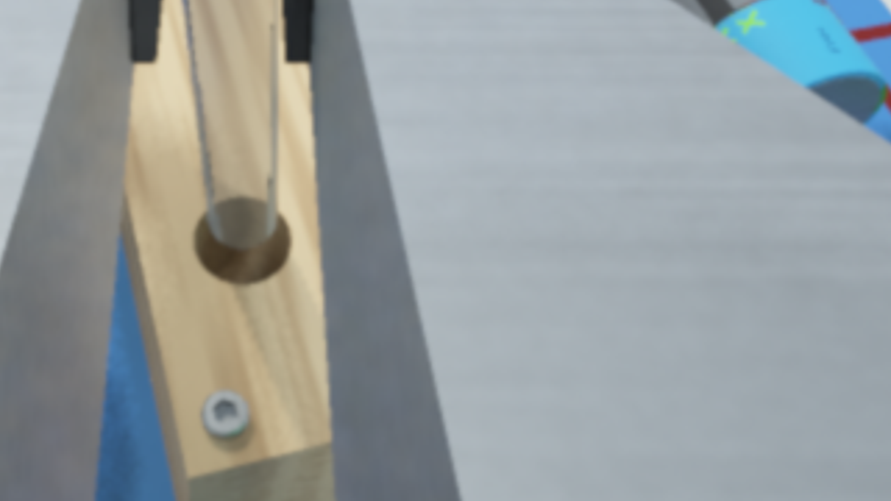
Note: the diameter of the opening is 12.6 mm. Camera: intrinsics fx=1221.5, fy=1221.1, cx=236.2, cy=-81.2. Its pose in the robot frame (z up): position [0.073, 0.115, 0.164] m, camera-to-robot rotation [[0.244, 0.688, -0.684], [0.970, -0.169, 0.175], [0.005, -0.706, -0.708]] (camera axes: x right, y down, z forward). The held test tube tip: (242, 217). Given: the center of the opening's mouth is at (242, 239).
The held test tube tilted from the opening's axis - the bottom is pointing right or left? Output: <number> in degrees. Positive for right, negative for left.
2

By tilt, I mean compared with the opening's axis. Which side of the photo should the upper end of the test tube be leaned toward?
The right.

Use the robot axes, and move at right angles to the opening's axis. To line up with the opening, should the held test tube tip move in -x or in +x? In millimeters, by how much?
0.7 mm +x

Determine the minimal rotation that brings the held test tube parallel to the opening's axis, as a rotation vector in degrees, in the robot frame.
[-4, -9, 0]

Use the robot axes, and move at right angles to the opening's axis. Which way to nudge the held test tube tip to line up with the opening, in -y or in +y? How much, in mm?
0.2 mm -y

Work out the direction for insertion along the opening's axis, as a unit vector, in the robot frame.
[0.00, 0.00, -1.00]

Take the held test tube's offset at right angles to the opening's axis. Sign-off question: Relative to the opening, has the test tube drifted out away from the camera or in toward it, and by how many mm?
Out away from the camera, 0.7 mm

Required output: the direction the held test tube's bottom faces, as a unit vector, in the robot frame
[-0.16, 0.07, -0.98]

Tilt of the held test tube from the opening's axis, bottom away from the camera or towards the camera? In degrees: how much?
10° away

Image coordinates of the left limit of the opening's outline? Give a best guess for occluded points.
(193, 238)

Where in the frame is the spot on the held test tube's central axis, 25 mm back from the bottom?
(237, 130)

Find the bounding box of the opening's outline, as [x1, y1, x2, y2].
[193, 196, 291, 284]

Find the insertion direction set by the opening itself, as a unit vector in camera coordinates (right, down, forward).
[-0.01, 0.71, 0.71]

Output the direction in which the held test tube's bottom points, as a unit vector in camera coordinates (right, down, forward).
[0.03, 0.57, 0.82]

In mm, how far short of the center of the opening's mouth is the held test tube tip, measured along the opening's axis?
4.1 mm

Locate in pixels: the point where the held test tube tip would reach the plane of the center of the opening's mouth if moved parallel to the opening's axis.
(242, 234)
